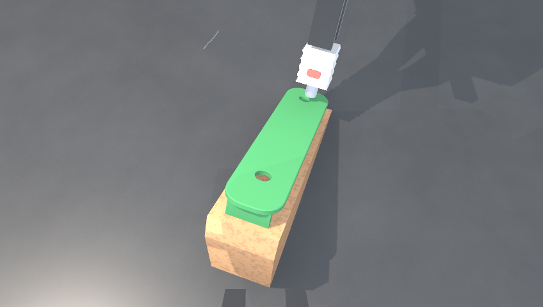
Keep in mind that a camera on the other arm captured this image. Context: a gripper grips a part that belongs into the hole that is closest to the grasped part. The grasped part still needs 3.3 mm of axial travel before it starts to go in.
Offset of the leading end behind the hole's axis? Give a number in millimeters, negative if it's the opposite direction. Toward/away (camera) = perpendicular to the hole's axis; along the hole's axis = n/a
-0.3
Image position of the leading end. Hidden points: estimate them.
(310, 95)
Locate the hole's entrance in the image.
(305, 98)
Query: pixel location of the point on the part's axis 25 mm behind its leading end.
(320, 56)
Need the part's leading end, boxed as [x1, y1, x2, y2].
[304, 92, 315, 98]
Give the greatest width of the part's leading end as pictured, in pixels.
11 px
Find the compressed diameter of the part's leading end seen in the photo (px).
5 px
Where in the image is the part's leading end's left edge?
(304, 93)
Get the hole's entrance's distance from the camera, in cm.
26.0 cm
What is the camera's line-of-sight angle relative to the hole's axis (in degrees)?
63°
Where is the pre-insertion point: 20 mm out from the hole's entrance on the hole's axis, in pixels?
(312, 68)
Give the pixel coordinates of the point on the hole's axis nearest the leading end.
(306, 94)
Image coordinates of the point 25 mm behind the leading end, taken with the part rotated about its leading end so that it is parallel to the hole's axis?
(320, 56)
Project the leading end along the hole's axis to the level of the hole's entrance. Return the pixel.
(309, 100)
